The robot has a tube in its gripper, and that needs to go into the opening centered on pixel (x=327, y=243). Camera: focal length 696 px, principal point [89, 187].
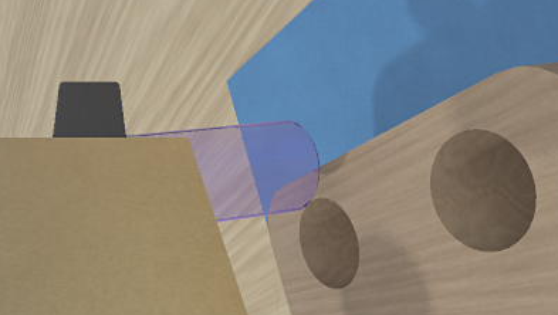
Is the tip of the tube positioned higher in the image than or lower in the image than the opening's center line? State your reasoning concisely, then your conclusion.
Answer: Tip at [293, 165], opening at [327, 243]
Gap along the axis ≈ 6.7 mm
Pushed straight in, it lands at [321, 161]
Its miss has a component of 82.1 px toward the top of the picture
Scale that way ≈ 4.93 px/mm
Offset = 82.1 / 4.93 = 16.7 mm
Answer: higher

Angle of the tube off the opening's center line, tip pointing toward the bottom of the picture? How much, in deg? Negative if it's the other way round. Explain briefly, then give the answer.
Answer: Tip at [293, 165]
10 mm back along its center line: [249, 170]
If it were straight, that would be at [249, 171]
The difference has a component of 1.2 px toward the top of the picture
At about 5.14 px/mm, that's 1.2 / 5.14 = 0.2 mm
Its back end leans asin(0.2 / 10) = 1° that way, so its tip points toward the bottom of the picture
Answer: 1

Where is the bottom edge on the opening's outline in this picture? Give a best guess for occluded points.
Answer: [336, 289]

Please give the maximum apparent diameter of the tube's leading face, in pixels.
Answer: 82

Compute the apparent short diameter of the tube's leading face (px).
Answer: 49

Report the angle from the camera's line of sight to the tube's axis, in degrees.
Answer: 55

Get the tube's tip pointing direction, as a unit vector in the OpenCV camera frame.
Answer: [0.94, -0.11, 0.33]

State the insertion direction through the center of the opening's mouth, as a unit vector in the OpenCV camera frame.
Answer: [0.94, -0.14, 0.31]
